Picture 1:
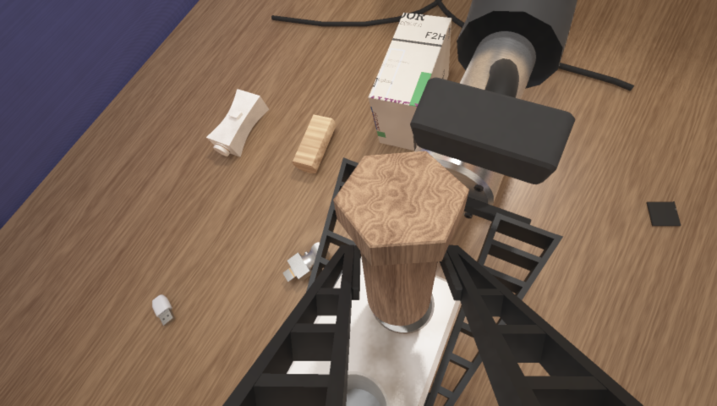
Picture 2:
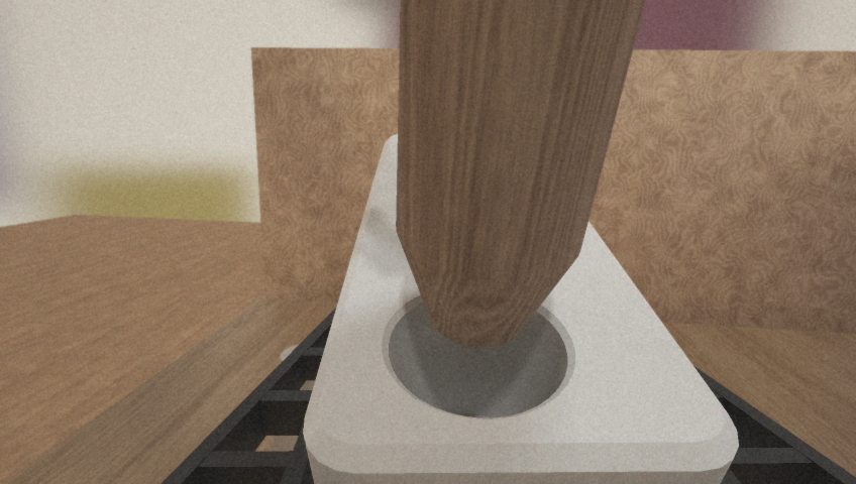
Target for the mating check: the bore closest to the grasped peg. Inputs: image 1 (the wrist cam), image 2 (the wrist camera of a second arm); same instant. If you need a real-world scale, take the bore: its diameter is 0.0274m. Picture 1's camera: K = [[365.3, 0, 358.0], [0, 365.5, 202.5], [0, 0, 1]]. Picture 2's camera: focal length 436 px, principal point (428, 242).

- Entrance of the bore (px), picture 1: (402, 301)
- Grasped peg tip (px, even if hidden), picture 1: (398, 309)
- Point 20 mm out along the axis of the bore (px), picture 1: (405, 283)
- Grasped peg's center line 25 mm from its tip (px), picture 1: (398, 284)
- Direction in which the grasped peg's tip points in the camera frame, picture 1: [0.08, 0.61, 0.79]
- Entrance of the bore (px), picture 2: (476, 339)
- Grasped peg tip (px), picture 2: (475, 314)
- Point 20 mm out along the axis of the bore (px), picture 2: (483, 224)
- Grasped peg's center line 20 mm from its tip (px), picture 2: (490, 202)
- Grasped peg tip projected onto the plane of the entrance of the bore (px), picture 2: (475, 320)
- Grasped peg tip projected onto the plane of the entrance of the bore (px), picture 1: (398, 309)
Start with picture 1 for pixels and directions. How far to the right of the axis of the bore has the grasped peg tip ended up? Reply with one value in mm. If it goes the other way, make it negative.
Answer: -1
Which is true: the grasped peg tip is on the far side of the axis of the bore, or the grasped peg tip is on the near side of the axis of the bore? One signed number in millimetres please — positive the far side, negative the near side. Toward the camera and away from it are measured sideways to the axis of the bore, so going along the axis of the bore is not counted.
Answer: -4
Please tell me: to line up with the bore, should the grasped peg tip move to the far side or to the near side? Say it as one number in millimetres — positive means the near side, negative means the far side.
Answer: -4
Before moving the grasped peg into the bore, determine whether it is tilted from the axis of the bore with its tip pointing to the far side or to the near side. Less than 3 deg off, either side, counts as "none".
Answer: none
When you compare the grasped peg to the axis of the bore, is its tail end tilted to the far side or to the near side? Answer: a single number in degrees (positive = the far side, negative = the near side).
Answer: 1
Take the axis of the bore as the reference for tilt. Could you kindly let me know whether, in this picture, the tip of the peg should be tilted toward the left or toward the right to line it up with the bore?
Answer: The tip should be tilted toward the left.
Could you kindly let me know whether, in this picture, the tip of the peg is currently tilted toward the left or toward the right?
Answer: The tip is tilted toward the right.
